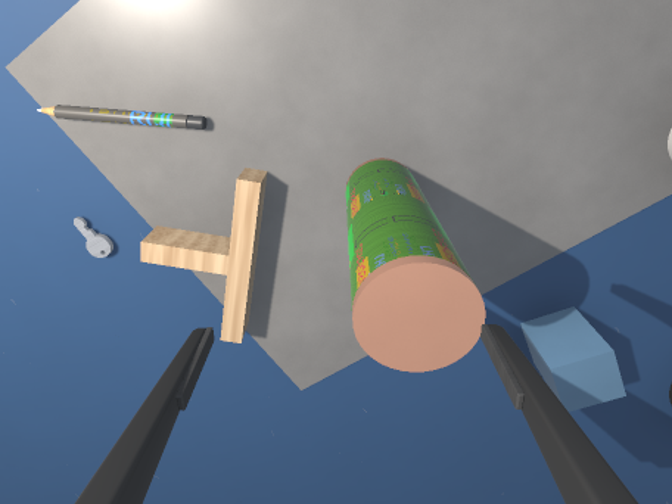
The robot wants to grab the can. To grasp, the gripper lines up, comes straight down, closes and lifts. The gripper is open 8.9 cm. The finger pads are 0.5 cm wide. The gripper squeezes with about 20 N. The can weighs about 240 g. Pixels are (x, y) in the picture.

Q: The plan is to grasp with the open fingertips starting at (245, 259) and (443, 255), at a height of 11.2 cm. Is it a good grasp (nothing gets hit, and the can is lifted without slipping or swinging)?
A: No
